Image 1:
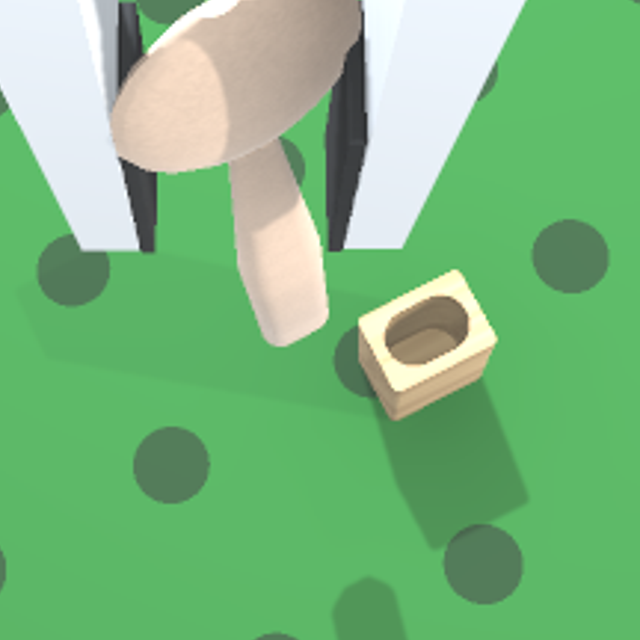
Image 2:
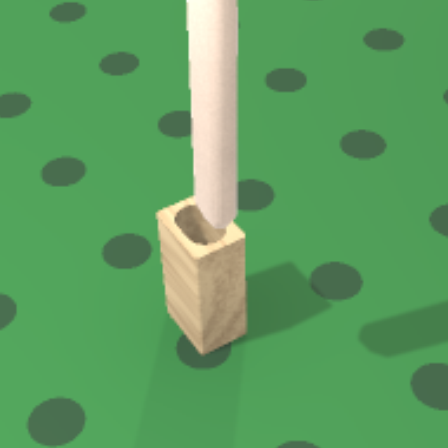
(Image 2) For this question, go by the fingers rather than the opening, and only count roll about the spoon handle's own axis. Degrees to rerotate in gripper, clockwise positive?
+27°

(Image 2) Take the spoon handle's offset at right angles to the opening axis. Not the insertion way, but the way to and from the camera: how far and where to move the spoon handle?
25 mm farther from the camera

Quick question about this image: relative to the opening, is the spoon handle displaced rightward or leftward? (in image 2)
It's displaced rightward.
